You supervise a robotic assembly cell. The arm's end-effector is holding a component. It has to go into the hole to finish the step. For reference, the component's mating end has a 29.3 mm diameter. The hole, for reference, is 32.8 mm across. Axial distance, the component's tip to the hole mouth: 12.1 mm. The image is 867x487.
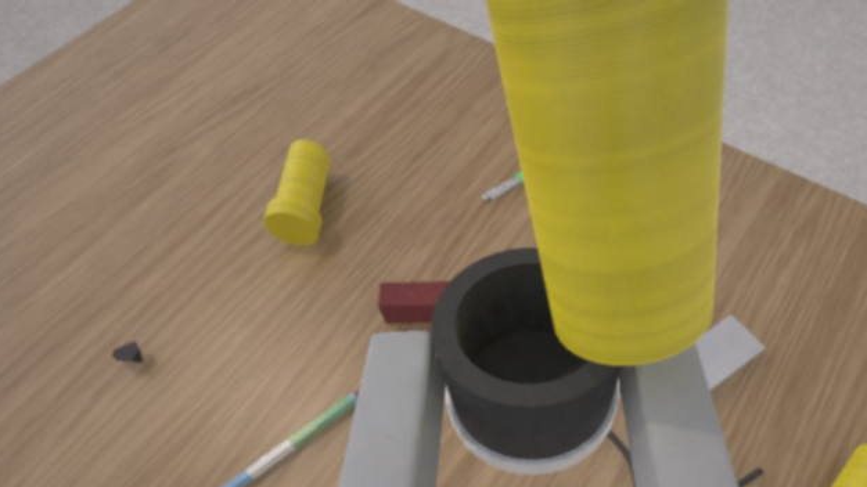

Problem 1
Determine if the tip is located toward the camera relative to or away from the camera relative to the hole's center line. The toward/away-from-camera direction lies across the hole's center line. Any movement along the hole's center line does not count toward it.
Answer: Toward
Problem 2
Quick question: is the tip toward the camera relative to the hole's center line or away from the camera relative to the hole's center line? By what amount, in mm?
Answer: Toward, 5.4 mm
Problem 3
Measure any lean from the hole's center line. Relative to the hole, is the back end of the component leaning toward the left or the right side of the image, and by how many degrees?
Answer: Toward the left side, 12 degrees
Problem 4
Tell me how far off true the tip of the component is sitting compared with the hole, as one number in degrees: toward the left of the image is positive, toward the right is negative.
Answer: -12°
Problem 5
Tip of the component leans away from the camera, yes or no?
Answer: No
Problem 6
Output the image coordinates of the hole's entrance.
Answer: [529, 319]
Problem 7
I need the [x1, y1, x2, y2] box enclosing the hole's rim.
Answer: [454, 263, 605, 383]
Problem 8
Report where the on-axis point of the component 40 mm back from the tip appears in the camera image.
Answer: [611, 83]
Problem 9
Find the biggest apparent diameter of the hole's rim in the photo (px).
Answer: 150 px
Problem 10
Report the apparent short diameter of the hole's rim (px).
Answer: 120 px
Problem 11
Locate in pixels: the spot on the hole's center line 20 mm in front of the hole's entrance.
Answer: [527, 253]
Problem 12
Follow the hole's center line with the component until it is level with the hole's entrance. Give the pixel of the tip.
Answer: [622, 347]
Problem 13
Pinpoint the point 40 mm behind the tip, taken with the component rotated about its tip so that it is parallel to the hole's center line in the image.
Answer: [677, 112]
